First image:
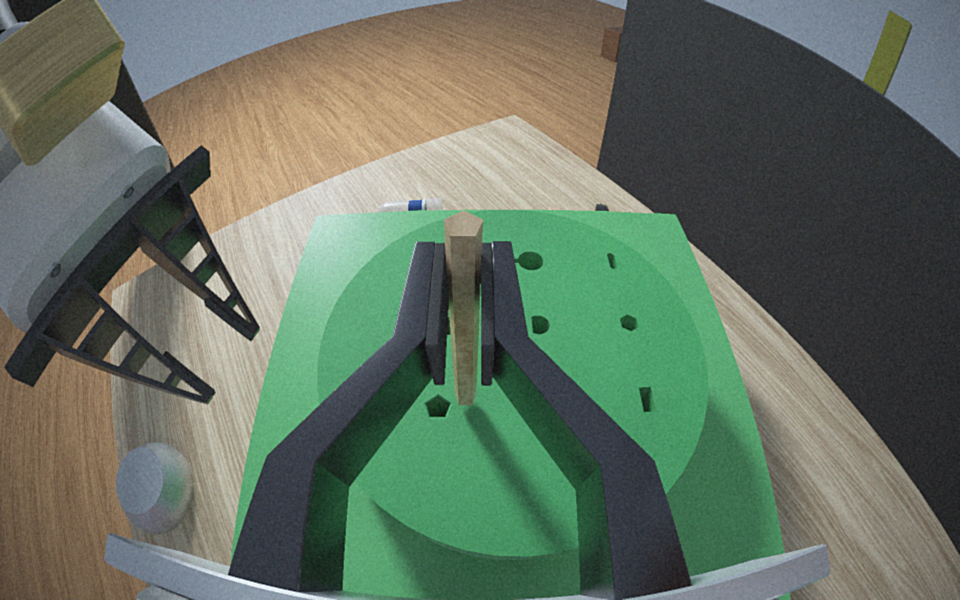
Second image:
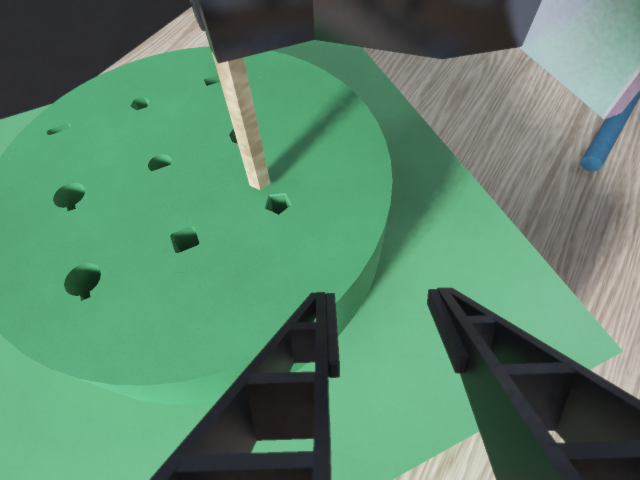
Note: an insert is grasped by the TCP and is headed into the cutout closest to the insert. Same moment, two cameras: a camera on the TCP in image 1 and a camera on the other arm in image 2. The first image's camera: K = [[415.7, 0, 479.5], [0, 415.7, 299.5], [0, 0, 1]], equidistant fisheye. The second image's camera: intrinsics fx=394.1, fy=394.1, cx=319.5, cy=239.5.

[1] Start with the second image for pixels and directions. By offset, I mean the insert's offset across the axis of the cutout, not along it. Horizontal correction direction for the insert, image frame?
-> right
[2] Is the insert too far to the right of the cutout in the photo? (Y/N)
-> N
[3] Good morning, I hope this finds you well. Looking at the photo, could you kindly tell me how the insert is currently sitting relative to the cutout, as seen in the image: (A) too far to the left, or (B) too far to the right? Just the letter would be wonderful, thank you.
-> A
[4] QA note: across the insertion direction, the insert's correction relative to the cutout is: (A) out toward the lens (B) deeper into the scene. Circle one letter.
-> A
